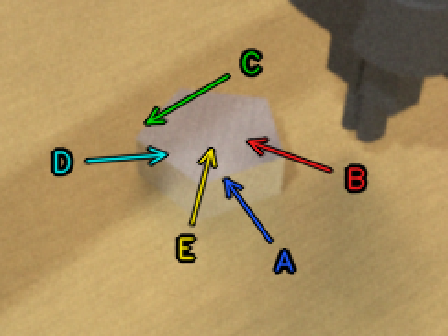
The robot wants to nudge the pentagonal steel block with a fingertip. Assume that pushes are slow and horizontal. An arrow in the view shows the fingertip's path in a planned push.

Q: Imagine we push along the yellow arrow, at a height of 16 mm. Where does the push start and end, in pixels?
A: From (192, 223) to (211, 150)

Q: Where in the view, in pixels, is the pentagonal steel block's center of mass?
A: (212, 150)

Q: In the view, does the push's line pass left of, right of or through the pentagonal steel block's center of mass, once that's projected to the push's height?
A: Through it

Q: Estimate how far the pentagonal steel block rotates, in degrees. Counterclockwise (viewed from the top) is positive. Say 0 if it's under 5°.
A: 0
